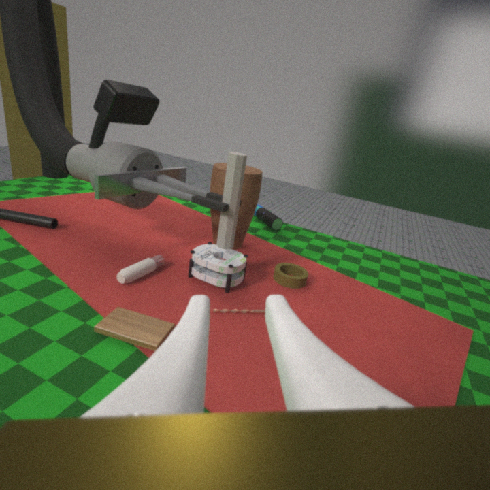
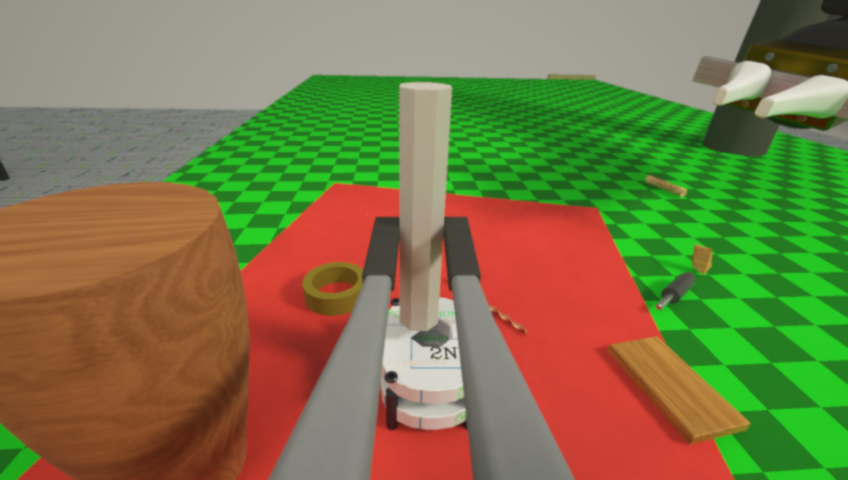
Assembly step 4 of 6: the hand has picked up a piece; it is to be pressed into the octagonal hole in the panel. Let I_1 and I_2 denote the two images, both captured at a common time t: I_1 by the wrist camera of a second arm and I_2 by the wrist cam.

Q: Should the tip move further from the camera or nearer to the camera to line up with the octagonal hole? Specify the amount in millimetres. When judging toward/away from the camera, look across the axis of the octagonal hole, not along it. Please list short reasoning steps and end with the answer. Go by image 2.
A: Image 2: tip at (418, 317), octagonal hole at (430, 330)
Image 1: tip at (224, 245), octagonal hole at (222, 255)
Let g be the gap along the axis, d the offset away from image 2's camera, and s the offset to the right in image 2
s ≈ -5.4 mm
In image 2 it looks 5.2 mm out along the axis: 0.73 g + 0.68 d + 0.01 s = 5.2
In image 1 it looks 10.4 mm out along the axis: 0.91 g - 0.22 d - 0.36 s = 10.4
Solving: g = 8.9 mm, d = -1.8 mm
Answer: 1.8 mm further
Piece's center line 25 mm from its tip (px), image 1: (228, 223)
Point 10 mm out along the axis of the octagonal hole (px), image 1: (223, 246)
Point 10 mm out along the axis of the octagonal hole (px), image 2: (431, 313)
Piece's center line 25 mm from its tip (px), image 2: (420, 269)
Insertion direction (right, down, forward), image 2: [-0.03, 0.88, 0.48]
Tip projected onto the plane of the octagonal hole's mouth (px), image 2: (418, 333)
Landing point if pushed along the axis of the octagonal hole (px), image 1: (223, 253)
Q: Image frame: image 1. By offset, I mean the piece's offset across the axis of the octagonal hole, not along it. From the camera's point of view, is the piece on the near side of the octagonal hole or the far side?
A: The far side.
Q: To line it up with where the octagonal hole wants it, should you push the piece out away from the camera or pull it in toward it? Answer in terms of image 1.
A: Pull in
